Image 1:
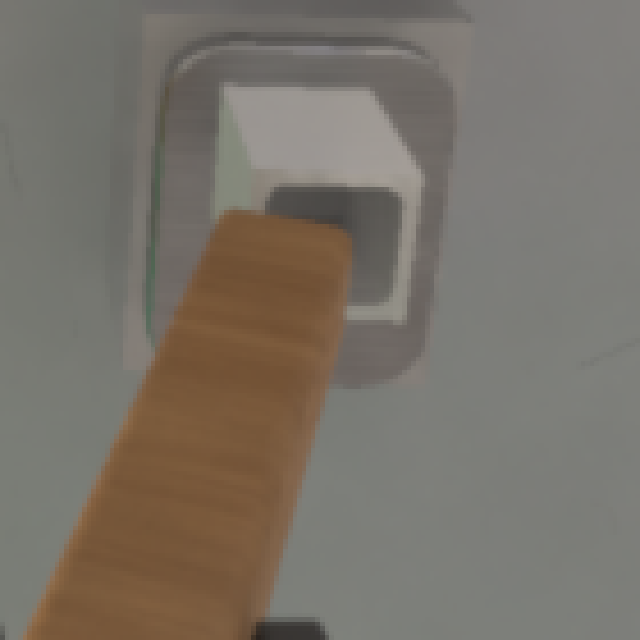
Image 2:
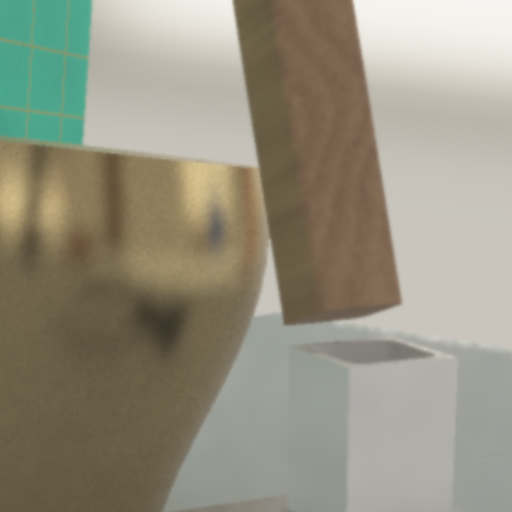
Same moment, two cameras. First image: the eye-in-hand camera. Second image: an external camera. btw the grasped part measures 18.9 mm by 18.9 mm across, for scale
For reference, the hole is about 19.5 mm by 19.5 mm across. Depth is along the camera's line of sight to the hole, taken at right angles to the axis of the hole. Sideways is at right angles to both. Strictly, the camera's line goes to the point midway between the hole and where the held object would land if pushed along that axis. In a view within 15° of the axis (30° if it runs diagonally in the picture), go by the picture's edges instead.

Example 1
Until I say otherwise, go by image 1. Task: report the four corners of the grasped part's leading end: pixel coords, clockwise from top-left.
(218, 205), (355, 229), (341, 346), (209, 319)
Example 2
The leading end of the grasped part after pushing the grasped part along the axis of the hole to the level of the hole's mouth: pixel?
(273, 256)
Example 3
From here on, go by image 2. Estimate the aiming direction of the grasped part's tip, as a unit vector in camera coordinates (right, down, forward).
[0.16, 0.99, -0.01]
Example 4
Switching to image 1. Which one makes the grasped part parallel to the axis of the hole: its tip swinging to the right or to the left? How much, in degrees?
left, 17 degrees
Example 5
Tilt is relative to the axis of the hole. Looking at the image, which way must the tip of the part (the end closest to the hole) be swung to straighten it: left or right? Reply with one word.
left
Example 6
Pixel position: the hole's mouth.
(330, 246)
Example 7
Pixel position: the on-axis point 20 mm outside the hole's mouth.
(359, 314)
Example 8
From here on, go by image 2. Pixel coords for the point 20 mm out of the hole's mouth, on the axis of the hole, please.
(374, 247)
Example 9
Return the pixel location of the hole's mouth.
(372, 351)
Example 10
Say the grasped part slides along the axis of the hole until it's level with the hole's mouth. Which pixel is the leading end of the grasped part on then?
(342, 344)
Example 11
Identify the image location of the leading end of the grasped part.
(342, 314)
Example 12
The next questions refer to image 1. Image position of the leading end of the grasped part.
(280, 275)
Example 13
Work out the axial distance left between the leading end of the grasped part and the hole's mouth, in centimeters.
0.60 cm
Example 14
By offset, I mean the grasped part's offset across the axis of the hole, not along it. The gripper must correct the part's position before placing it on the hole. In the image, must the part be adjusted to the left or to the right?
To the right
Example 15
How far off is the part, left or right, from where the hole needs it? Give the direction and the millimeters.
8.2 mm left
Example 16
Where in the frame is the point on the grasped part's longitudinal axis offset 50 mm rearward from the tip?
(210, 469)
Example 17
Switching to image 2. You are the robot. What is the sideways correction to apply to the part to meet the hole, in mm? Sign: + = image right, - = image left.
+5.9 mm
